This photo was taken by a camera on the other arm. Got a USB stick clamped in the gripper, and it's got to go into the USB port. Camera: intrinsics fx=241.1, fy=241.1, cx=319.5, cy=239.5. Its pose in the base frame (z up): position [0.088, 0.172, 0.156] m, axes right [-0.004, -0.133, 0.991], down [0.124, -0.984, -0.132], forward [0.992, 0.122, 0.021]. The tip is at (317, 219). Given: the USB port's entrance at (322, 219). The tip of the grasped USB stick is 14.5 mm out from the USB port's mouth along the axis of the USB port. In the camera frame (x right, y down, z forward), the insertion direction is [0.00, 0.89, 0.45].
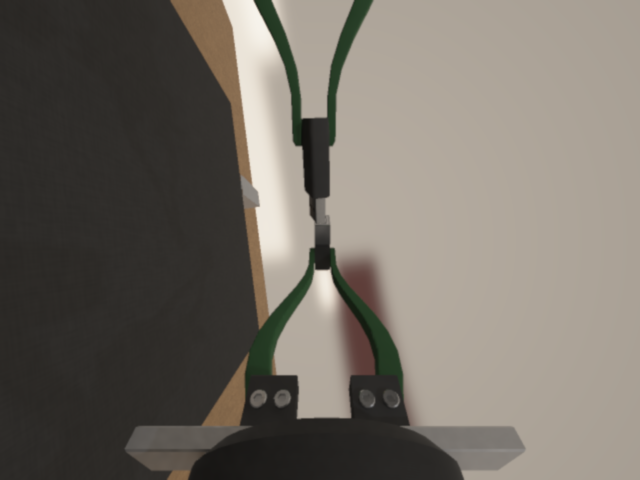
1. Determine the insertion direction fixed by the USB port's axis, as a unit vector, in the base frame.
[0.55, -0.83, -0.11]

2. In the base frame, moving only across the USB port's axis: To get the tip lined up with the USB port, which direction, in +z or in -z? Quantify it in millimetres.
5.4 mm +z

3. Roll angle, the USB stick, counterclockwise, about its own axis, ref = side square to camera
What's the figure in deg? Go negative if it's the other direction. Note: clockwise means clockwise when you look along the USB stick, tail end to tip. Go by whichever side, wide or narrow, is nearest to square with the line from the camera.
+16

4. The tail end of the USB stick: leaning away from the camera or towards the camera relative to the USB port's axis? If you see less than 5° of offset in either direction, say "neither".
neither

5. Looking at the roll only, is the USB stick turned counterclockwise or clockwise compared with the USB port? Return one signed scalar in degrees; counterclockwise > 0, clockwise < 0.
+17

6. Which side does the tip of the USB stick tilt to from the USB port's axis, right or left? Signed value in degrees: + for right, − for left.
+1

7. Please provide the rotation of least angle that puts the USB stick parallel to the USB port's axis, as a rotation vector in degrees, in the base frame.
[1, 1, 0]

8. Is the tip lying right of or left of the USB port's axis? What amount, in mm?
2.6 mm left

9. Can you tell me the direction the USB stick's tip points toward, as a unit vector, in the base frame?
[0.55, -0.83, -0.08]

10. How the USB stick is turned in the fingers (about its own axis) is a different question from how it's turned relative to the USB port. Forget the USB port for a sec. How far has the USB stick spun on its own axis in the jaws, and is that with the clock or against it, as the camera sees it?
17 degrees against the clock

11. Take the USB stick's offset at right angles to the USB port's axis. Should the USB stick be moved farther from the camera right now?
Yes

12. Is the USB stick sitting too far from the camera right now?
No

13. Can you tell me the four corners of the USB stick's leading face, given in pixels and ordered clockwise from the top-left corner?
(309, 215), (318, 214), (326, 223), (316, 224)

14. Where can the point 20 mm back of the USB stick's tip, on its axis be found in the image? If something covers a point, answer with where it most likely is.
(316, 175)

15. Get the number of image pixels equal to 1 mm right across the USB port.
1.6

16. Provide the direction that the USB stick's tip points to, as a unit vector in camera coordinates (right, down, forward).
[0.02, 0.89, 0.45]

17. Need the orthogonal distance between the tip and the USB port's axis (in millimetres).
35.7
